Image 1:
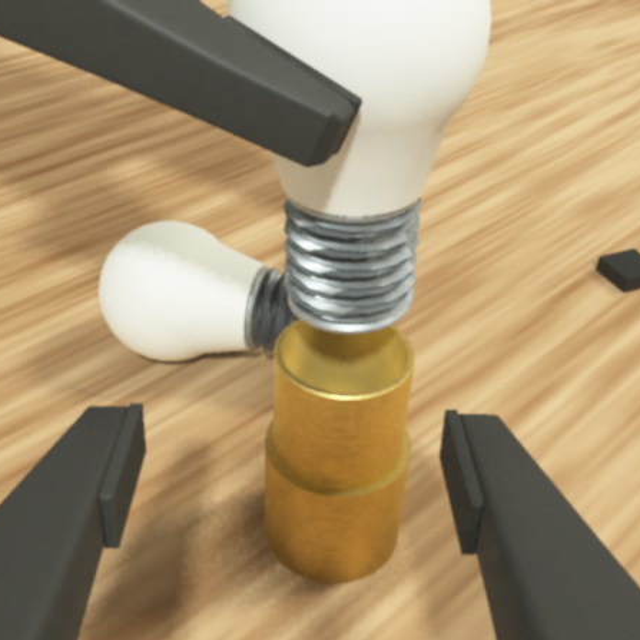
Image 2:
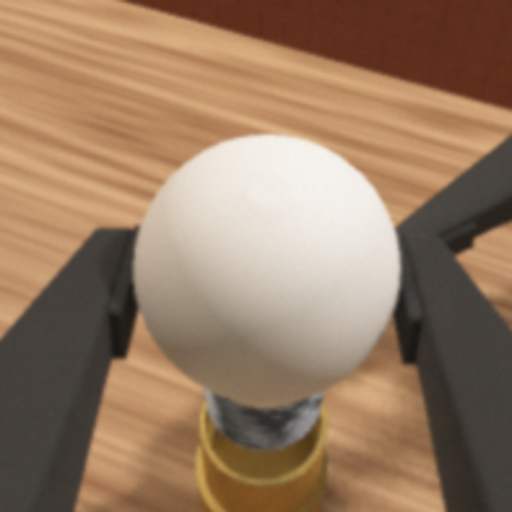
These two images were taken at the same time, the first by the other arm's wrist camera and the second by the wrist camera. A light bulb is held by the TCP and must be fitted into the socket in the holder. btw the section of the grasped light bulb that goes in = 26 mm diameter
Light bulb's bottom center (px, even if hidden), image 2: (264, 394)
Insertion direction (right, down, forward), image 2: [-0.04, 0.65, 0.76]
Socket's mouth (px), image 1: (344, 350)
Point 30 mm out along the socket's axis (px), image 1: (353, 227)
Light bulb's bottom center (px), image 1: (349, 299)
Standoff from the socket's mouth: 13.3 mm
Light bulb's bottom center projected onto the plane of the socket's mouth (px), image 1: (345, 351)
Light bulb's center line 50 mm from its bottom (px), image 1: (357, 49)

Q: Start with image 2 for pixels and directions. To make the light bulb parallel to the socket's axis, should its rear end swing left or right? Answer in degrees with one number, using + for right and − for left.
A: 0.2
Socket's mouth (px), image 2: (263, 419)
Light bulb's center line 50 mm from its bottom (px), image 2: (267, 277)

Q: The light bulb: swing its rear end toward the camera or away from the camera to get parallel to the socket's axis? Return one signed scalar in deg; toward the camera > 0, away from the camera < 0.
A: -2.3

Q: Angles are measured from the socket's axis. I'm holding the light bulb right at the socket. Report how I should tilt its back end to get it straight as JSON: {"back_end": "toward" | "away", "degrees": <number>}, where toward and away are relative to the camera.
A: {"back_end": "away", "degrees": 2.3}

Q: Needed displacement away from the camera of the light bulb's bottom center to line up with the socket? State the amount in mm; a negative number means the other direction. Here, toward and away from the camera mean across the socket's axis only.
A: -0.2
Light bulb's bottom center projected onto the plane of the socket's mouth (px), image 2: (263, 419)
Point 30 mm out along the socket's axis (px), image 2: (265, 359)
